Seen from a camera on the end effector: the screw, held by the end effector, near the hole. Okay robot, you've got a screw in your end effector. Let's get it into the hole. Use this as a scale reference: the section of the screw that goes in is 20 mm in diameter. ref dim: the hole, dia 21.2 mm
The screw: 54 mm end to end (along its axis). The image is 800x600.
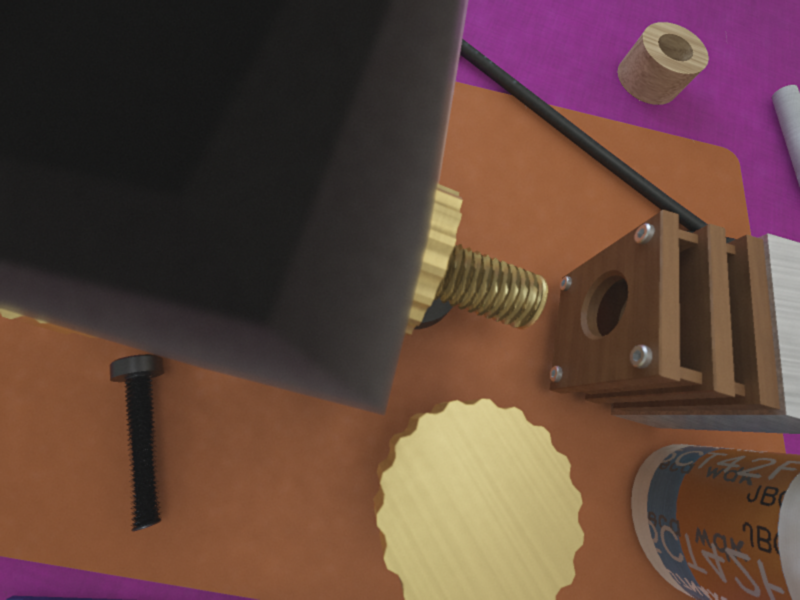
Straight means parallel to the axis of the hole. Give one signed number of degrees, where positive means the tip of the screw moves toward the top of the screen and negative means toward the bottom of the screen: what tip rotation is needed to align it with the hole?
4
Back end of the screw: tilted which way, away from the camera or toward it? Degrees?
Toward the camera, 7°
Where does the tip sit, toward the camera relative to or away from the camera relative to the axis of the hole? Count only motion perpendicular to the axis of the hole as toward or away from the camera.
Away
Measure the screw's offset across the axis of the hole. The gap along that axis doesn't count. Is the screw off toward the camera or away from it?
away
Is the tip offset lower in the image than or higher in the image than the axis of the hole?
Lower
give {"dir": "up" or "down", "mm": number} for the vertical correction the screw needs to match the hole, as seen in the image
{"dir": "up", "mm": 6.0}
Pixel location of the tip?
(530, 303)
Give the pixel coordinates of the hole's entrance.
(602, 304)
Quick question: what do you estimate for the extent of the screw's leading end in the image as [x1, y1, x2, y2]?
[515, 277, 547, 328]
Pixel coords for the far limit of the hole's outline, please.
(585, 300)
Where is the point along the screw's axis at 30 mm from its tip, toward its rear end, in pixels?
(449, 273)
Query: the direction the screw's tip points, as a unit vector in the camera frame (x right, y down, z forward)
[0.93, 0.32, 0.16]
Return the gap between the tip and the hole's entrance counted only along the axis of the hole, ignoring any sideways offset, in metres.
0.0226 m
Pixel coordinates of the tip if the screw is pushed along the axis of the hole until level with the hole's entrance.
(594, 321)
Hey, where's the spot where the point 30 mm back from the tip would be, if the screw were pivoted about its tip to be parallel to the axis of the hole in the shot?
(445, 278)
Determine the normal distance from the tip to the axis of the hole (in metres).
0.0061 m
